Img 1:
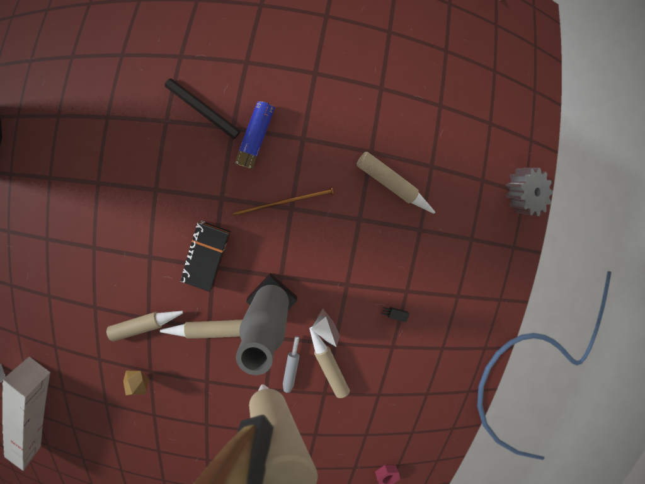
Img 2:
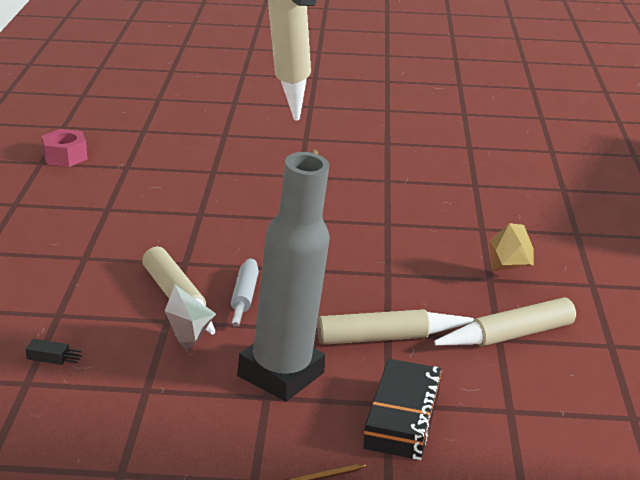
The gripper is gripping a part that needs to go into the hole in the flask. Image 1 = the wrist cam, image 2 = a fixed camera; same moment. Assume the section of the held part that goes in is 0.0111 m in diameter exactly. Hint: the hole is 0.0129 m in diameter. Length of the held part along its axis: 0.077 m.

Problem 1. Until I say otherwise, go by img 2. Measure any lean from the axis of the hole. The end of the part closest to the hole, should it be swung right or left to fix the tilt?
It should be swung left.
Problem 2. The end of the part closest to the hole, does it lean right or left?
It leans right.
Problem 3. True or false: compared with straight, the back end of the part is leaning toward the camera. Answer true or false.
true
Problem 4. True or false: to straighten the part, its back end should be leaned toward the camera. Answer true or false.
false
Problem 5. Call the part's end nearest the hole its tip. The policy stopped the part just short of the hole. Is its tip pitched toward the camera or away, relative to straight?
Its tip is pitched away from the camera.
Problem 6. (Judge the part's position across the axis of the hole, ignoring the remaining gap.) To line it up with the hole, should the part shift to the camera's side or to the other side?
the camera's side
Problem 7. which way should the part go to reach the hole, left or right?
right
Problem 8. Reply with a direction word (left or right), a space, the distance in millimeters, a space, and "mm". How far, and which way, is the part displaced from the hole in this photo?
left 7 mm
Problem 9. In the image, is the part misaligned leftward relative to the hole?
Yes
